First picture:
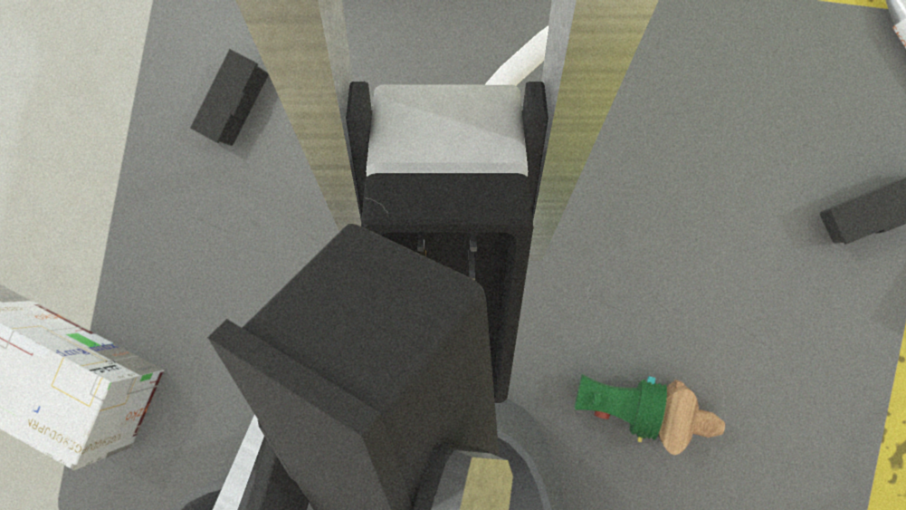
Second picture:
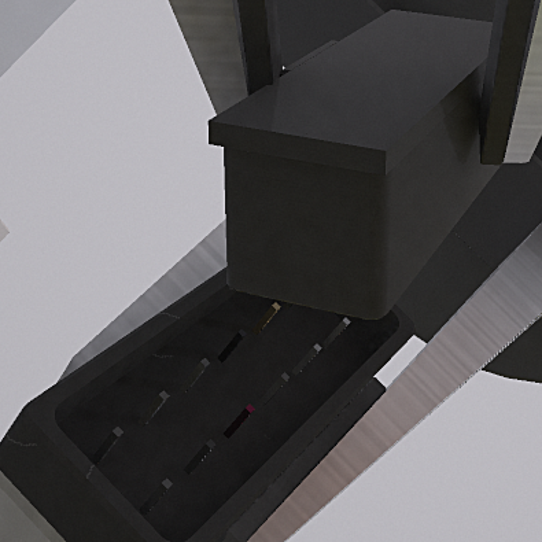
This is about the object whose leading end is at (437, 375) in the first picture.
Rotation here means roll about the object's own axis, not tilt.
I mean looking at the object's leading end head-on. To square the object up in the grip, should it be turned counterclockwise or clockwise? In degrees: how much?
Clockwise, 21 degrees
